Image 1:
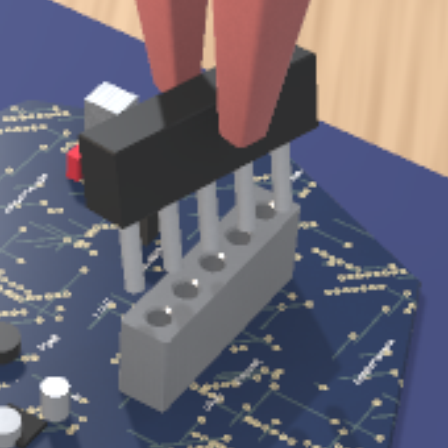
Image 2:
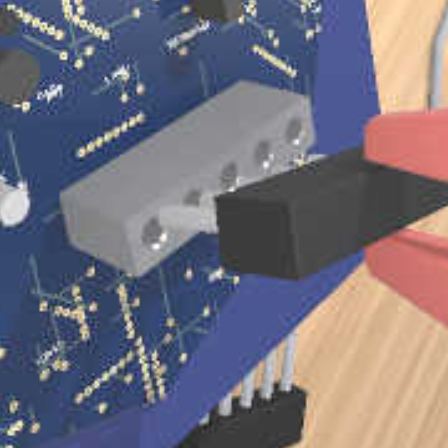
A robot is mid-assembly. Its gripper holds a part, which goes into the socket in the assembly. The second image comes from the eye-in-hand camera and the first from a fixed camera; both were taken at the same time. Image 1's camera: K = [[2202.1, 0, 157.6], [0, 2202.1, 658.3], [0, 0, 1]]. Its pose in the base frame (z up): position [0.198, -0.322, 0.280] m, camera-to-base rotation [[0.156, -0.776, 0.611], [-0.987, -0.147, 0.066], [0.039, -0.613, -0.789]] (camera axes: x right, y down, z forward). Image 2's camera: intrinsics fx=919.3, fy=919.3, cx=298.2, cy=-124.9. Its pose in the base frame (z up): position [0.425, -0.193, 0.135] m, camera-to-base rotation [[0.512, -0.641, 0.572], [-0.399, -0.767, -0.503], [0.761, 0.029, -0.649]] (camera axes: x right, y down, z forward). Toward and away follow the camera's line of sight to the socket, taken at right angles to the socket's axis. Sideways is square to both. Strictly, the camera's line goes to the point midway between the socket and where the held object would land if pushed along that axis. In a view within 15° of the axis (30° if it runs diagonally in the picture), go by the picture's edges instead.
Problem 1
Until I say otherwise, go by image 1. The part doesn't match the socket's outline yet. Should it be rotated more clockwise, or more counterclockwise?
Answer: It should be rotated more counterclockwise.

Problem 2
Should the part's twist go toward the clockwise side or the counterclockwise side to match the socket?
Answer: counterclockwise

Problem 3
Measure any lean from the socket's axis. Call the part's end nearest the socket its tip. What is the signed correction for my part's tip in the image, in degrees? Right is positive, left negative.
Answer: -7.5°

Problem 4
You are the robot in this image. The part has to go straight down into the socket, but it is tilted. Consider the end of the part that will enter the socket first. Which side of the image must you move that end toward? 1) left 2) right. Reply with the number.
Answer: 1

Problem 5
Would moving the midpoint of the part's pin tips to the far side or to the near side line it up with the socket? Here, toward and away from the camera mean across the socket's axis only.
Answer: far side

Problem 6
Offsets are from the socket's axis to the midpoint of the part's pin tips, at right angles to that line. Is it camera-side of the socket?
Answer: Yes.

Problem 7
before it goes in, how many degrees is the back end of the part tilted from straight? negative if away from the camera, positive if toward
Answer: -8.4°

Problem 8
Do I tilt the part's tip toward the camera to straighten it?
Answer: No.
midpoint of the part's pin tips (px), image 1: (210, 246)
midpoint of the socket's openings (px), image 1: (213, 261)
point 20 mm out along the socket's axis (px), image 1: (220, 166)
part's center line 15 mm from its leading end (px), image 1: (204, 166)
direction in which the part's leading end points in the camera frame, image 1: [0.08, 0.73, 0.68]
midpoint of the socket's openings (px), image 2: (230, 178)
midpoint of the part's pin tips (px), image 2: (244, 187)
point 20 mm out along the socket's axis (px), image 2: (330, 211)
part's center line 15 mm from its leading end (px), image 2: (319, 192)
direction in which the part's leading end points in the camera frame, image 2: [-0.76, 0.17, 0.63]
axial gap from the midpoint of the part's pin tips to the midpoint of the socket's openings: 4.0 mm
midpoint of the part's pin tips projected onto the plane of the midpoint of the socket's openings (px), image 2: (226, 181)
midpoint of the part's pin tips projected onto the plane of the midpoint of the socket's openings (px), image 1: (209, 265)
